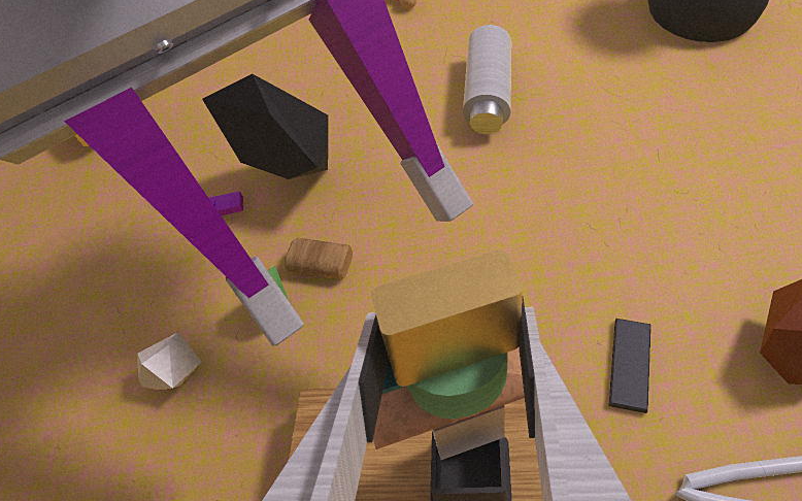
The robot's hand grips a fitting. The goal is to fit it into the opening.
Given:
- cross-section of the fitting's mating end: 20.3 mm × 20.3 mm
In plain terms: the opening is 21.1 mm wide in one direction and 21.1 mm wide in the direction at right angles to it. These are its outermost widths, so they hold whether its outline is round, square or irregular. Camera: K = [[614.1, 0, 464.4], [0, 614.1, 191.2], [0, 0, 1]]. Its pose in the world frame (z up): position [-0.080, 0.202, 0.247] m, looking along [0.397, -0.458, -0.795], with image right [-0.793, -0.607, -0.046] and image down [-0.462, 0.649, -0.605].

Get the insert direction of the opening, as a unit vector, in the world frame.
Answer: [-0.05, 0.06, -1.00]
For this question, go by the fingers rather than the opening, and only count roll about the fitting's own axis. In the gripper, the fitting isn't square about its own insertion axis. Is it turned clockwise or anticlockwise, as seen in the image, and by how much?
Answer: anticlockwise, 18°
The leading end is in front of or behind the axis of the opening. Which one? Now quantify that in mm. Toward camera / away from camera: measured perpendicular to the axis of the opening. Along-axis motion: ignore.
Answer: 4.7 mm behind
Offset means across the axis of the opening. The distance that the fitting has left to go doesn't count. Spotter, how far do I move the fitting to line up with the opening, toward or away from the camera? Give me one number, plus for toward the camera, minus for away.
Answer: +4.7 mm
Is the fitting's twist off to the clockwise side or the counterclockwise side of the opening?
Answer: counterclockwise
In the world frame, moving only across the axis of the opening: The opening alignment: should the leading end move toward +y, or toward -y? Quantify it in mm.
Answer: 3.1 mm +y
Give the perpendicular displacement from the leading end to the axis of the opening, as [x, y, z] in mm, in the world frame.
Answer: [-3.5, 3.1, 0.4]
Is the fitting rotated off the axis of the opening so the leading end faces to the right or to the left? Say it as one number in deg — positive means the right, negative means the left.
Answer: 0
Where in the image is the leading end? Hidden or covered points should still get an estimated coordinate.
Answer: [462, 418]
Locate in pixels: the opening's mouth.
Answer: [468, 453]
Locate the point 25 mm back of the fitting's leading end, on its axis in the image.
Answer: [458, 383]
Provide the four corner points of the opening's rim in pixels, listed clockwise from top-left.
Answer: [436, 422], [498, 421], [501, 486], [435, 488]
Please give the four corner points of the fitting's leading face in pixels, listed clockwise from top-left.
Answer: [424, 400], [481, 380], [502, 437], [442, 459]
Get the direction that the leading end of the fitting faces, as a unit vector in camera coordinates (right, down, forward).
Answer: [0.05, 0.67, 0.74]
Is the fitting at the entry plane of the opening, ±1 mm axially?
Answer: No
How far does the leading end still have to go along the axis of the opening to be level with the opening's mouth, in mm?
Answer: 18.1 mm
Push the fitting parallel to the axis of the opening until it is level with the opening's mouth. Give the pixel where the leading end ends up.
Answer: [465, 439]
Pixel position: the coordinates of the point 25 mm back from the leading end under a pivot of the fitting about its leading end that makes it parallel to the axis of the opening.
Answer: [458, 383]
